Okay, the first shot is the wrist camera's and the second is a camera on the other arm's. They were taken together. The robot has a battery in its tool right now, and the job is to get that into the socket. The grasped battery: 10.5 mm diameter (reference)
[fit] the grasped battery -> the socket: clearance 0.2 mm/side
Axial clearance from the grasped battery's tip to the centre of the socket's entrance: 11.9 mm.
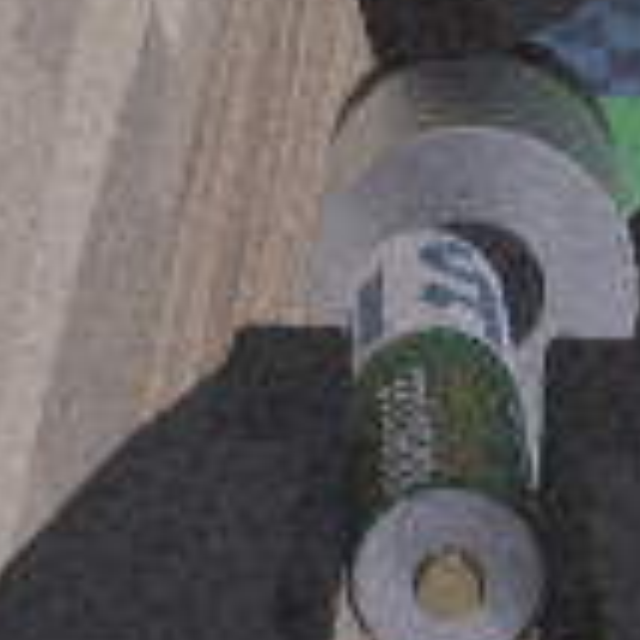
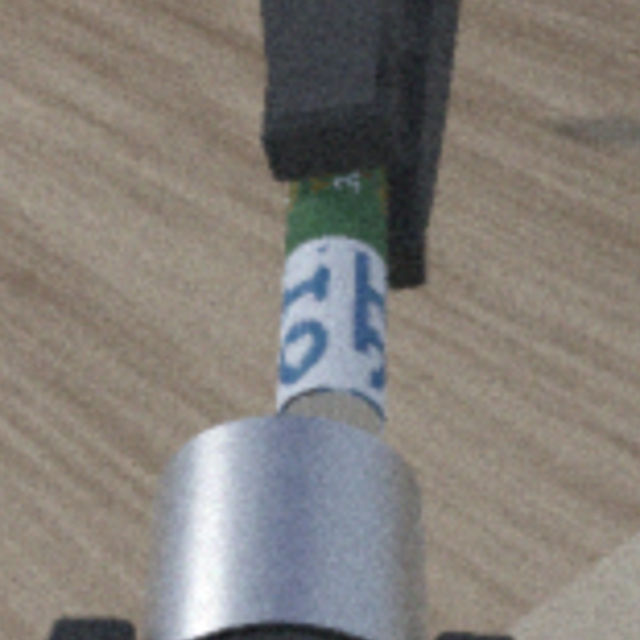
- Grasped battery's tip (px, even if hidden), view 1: (423, 305)
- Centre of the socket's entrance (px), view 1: (469, 292)
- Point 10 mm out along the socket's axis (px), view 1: (468, 341)
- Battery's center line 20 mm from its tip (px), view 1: (433, 410)
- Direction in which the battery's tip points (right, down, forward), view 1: [-0.06, -0.17, 0.98]
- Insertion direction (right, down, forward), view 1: [0.00, -0.19, 0.98]
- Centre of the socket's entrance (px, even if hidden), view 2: (288, 504)
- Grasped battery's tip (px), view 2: (330, 425)
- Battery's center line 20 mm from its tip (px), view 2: (334, 275)
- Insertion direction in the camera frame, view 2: [-0.01, 0.71, -0.71]
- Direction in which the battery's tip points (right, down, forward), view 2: [-0.02, 0.75, -0.67]
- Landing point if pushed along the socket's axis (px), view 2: (329, 521)
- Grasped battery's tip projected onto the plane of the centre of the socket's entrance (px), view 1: (427, 249)
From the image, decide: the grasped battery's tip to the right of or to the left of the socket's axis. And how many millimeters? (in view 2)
Right, 3.7 mm
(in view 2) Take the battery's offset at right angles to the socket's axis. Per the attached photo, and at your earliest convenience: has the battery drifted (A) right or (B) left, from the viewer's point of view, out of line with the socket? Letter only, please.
A
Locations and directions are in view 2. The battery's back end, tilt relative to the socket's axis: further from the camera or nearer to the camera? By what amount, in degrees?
Nearer, 3°
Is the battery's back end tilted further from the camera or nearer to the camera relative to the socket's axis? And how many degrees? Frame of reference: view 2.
Nearer, 3°
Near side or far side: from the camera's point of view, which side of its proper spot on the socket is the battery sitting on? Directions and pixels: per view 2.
Far side
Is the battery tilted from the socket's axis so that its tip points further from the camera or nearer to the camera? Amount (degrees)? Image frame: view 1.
Further, 1°
